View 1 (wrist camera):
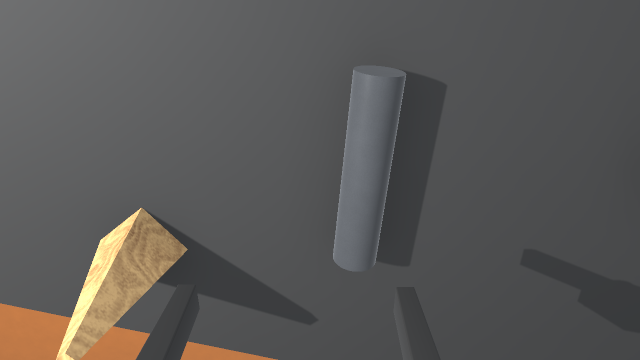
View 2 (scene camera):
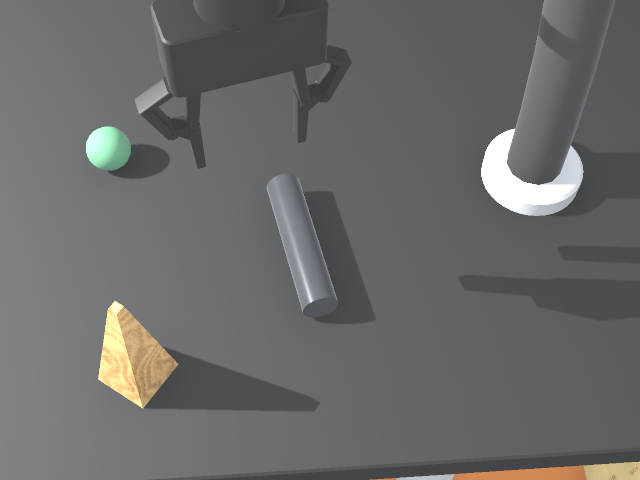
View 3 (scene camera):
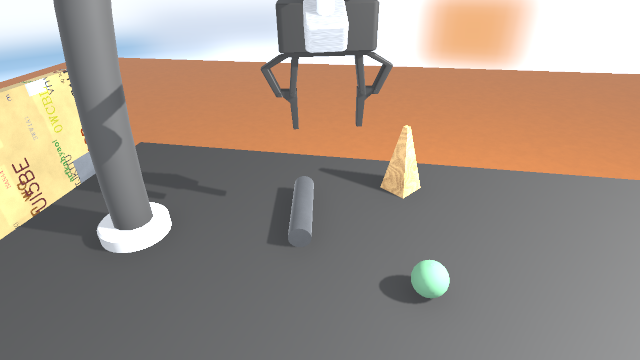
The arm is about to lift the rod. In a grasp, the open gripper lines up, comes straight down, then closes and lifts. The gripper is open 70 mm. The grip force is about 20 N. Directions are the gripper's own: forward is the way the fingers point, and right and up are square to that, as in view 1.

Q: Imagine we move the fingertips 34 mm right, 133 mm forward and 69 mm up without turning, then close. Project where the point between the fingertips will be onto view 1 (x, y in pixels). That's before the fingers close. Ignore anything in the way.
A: [369, 42]

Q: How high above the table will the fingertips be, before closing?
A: 10 mm

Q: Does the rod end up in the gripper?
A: No

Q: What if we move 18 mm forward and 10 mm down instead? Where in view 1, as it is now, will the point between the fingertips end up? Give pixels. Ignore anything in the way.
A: [299, 287]

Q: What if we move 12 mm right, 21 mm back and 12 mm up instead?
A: [331, 316]
